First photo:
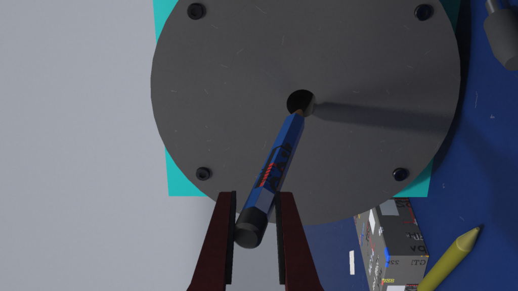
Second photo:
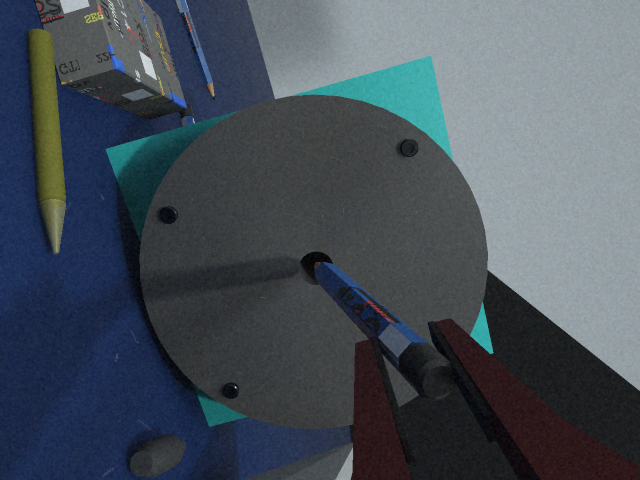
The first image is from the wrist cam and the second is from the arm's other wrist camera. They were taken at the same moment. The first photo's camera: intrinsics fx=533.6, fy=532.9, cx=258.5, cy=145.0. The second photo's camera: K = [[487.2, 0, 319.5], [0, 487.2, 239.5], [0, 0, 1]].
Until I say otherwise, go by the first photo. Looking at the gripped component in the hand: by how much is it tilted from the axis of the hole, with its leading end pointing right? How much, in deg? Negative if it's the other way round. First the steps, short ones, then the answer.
Leading end at [301, 108]
50 mm back along its center line: [279, 158]
If it were straight, that would be at [311, 162]
The difference has a component of 30.5 px left
At about 2.82 px/mm, that's 30.5 / 2.82 = 10.8 mm
Its back end leans asin(10.8 / 50) = 12° that way, so its leading end points right
Answer: 12
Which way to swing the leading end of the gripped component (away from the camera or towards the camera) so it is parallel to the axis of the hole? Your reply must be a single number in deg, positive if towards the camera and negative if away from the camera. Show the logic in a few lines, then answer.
Leading end at [301, 108]
50 mm back along its center line: [279, 158]
If it were straight, that would be at [311, 162]
The difference has a component of 8.1 px towards the camera
At about 2.48 px/mm, that's 8.1 / 2.48 = 3.3 mm
Its back end leans asin(3.3 / 50) = 4° that way, so its leading end points away from the camera
Answer: 4
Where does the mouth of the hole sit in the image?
[301, 103]
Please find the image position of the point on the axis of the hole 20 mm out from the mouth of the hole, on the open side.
[305, 122]
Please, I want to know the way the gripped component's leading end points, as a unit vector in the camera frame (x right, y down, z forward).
[0.22, -0.42, 0.88]
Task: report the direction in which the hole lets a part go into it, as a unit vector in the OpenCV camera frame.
[0.00, -0.44, 0.90]
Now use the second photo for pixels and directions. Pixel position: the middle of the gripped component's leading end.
[315, 263]
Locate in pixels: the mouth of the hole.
[316, 268]
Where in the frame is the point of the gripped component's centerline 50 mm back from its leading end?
[356, 302]
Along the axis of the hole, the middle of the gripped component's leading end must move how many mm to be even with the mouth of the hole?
0.2 mm
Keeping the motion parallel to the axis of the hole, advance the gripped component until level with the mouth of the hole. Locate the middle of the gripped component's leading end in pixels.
[315, 262]
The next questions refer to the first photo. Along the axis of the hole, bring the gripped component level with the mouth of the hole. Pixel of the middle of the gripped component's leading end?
[301, 108]
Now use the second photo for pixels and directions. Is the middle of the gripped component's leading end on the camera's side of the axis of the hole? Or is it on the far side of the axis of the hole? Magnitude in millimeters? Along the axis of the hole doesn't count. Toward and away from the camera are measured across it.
Camera's side, 2.2 mm
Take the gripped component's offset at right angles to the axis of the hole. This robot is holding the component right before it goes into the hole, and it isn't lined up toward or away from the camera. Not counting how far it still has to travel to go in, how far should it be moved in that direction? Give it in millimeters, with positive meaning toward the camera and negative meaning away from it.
-2.2 mm
